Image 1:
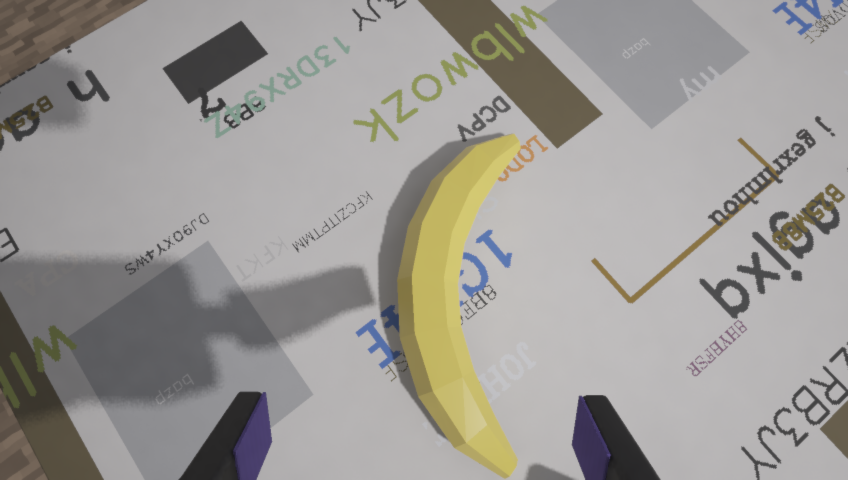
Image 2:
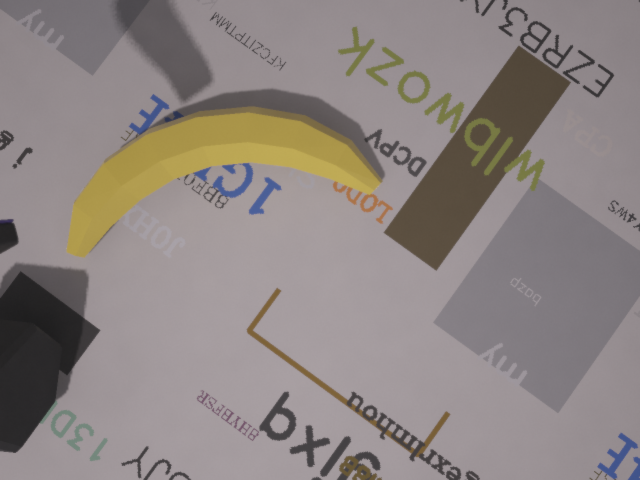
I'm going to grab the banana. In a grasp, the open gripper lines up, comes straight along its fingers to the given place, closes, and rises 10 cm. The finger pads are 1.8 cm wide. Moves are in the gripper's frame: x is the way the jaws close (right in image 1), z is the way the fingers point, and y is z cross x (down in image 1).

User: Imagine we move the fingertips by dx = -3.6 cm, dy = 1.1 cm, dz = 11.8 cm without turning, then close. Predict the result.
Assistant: A finger hits the banana on the way in.

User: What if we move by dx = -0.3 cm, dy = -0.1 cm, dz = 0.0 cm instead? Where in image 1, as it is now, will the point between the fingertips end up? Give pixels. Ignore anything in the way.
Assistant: (413, 416)

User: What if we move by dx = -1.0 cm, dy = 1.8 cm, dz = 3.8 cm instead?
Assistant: (396, 386)
